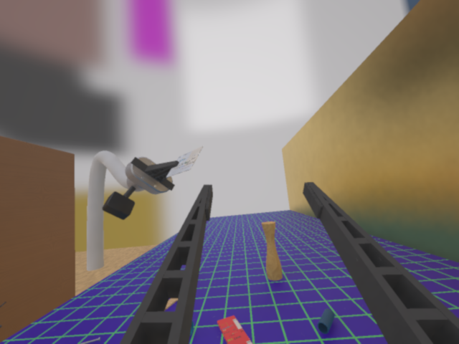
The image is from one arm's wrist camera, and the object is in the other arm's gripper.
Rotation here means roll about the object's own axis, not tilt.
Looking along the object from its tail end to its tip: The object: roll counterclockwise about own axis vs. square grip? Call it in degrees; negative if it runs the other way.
0
